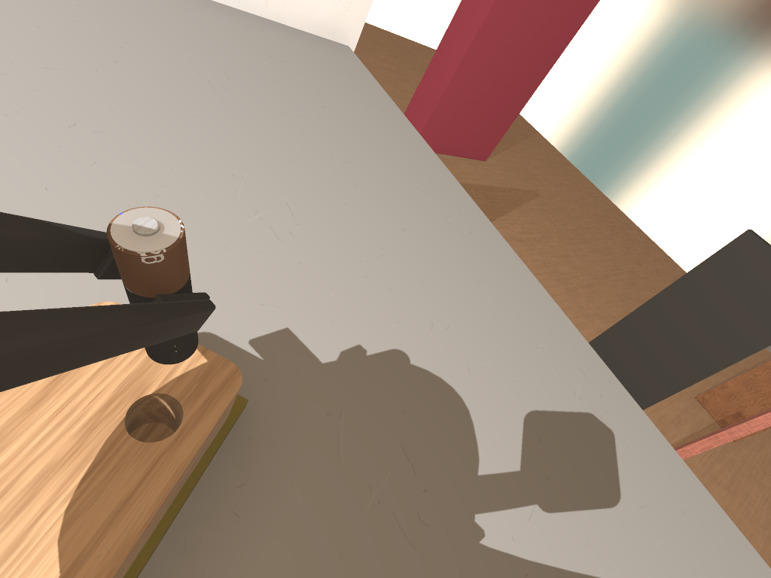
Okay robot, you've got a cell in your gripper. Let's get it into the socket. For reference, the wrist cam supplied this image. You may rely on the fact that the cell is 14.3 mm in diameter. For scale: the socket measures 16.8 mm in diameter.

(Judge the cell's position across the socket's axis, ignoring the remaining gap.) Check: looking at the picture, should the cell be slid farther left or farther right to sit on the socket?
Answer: Farther left

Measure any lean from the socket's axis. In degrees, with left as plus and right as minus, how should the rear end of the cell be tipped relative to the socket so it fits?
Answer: -10°

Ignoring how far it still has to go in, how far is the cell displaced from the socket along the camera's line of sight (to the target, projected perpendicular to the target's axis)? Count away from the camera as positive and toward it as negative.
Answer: +11 mm

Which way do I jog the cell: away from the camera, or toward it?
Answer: toward

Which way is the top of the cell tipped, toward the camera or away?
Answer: toward

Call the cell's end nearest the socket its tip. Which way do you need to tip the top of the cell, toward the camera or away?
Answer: away

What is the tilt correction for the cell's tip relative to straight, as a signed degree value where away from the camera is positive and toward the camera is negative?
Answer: -4°
